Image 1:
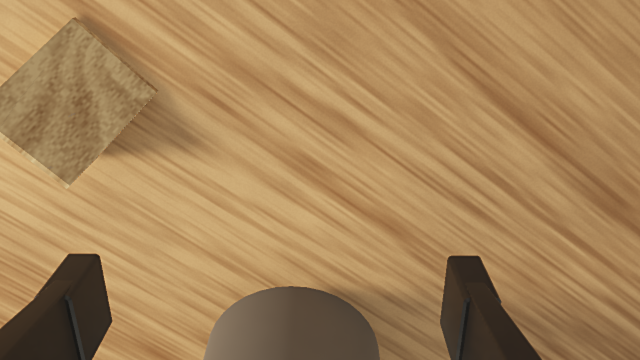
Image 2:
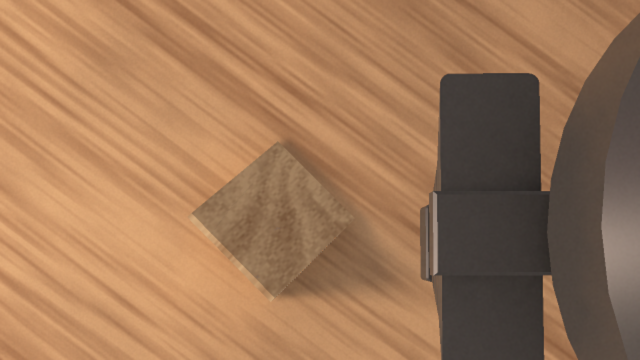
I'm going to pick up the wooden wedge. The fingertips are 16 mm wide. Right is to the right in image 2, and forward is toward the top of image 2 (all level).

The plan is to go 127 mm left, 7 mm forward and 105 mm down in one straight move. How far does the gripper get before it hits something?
About 157 mm
